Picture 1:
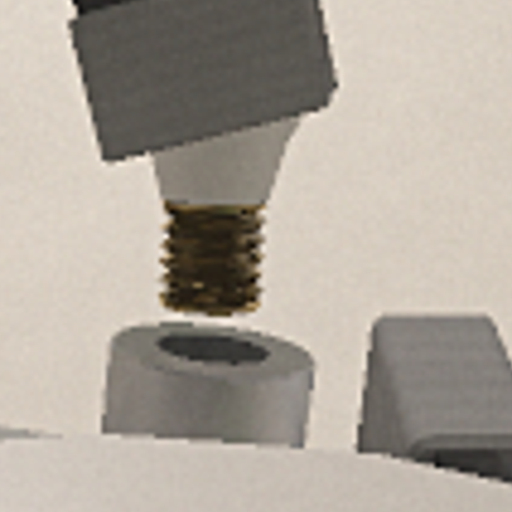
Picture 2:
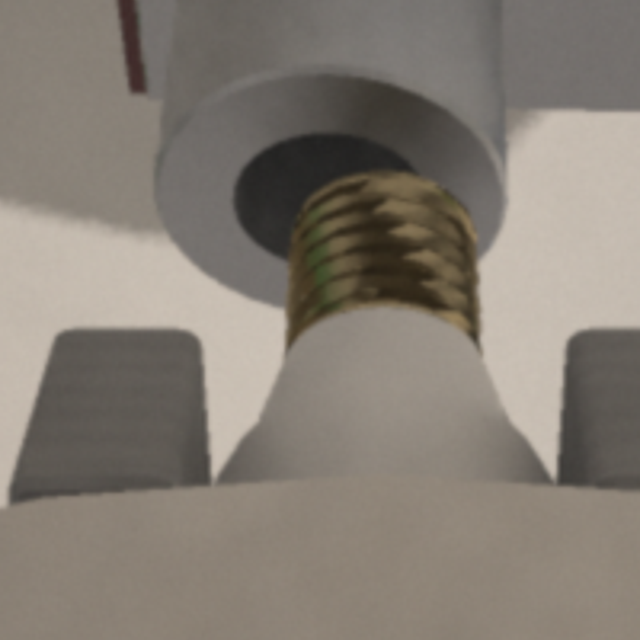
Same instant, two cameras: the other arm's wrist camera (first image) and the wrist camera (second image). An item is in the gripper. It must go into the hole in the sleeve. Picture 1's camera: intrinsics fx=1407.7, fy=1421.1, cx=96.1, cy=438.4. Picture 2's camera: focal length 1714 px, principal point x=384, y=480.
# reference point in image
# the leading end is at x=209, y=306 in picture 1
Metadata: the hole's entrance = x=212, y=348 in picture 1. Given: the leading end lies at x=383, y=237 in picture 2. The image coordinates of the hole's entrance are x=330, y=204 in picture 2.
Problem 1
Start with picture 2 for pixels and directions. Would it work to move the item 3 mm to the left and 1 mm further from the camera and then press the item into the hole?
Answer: Not yet. Swing the item's tail end 4 deg further from the camera, pivoting on its leading end. Then make that move, and slide it straight in.
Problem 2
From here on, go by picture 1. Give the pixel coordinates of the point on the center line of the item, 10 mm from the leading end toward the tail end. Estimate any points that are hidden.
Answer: x=213, y=216
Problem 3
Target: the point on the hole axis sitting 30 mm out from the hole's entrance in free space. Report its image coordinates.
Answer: x=244, y=69
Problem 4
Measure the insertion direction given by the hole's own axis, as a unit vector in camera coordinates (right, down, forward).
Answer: [-0.09, 0.94, 0.32]
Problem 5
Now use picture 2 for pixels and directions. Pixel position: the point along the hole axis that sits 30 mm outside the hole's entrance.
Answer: x=311, y=603
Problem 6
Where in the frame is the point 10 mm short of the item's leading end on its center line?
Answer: x=383, y=354
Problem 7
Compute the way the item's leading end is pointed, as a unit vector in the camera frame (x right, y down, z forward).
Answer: [0.00, -0.78, 0.62]
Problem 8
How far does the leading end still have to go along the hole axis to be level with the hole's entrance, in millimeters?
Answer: 4 mm
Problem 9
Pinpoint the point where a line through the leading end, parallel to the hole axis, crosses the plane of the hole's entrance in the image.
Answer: x=384, y=192
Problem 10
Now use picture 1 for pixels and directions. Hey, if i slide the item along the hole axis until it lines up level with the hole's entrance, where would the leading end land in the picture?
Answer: x=205, y=339
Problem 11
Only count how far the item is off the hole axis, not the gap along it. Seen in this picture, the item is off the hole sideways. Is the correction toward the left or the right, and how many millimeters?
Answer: Toward the right, 1 mm
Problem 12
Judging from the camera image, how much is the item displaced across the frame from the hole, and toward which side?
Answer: 1 mm toward the left
